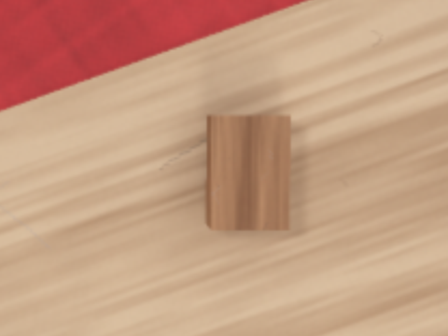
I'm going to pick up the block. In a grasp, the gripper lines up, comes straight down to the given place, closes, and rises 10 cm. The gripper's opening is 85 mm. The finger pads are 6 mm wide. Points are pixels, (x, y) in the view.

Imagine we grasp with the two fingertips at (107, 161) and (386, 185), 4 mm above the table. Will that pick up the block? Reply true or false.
true
